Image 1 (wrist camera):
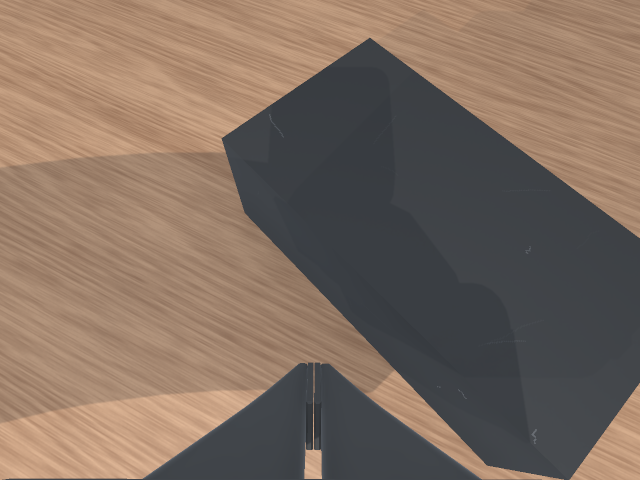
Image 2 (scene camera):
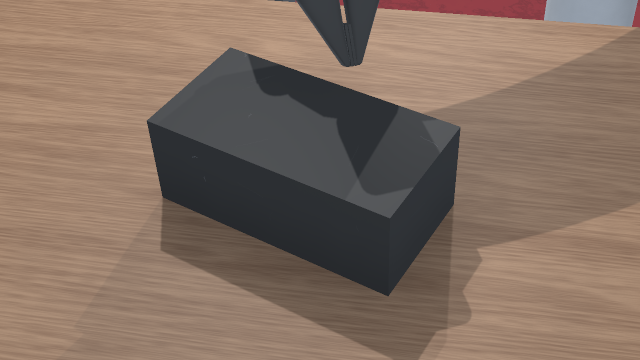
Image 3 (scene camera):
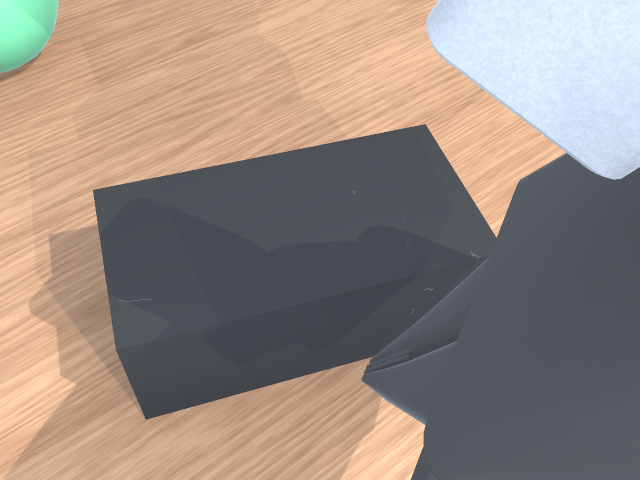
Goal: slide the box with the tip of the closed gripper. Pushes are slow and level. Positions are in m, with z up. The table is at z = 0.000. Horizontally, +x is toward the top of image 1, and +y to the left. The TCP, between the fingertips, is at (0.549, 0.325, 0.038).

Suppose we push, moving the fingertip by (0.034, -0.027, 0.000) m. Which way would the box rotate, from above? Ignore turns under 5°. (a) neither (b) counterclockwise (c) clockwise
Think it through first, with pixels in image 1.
The push goes from (313, 382) to (410, 258).
In image 1, it goes mostly up.
The center of mass is at (426, 242). Projected to the push's height, it's at (438, 222).
The push's line passes through the center of mass.
Pushing up, through the center of mass, slides it with almost no turn.
Answer: a
